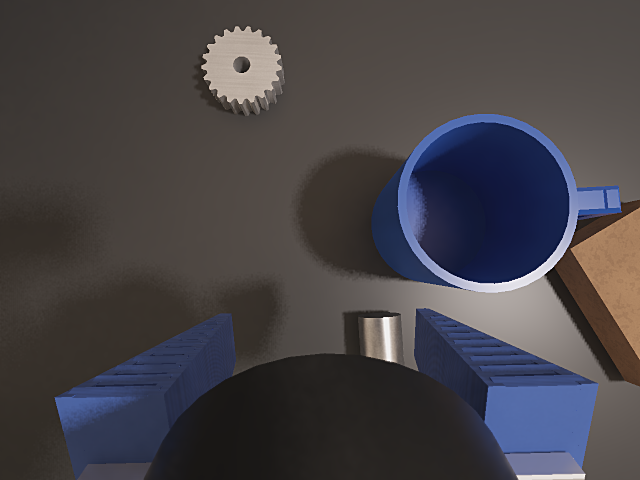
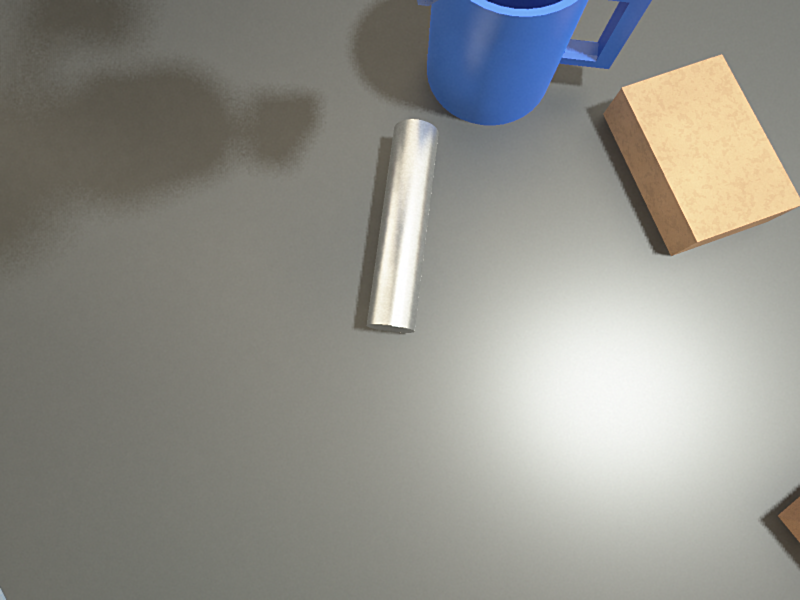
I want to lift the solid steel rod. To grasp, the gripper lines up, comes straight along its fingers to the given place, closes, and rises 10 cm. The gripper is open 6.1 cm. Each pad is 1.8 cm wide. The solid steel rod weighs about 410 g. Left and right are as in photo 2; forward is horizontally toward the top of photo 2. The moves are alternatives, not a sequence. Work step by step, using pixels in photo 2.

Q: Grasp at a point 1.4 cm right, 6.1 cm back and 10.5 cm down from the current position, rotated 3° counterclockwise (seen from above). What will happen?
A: Open fingertips: (330, 217) and (441, 227)
Their height above the table: 0.5 cm
Way in: clear.
The fingers overlap it by 2.4 cm from their tips.
Width at the pads: 2.4 cm
Once gripped, the pads press on it head-on.
Weight: about 410 g
Center of mass: (403, 226)
The pads can hold that.
Answer: It's held firmly, and lifts cleanly.

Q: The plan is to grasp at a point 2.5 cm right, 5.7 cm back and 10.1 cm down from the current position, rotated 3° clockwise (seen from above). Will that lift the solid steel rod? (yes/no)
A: Open fingertips: (350, 200) and (460, 222)
Their height above the table: 0.9 cm
Way in: clear.
The fingers overlap it by 2.0 cm from their tips.
Width at the pads: 2.5 cm
Once gripped, the pads press on it head-on.
Weight: about 410 g
Center of mass: (403, 226)
The pads can hold that.
Answer: yes
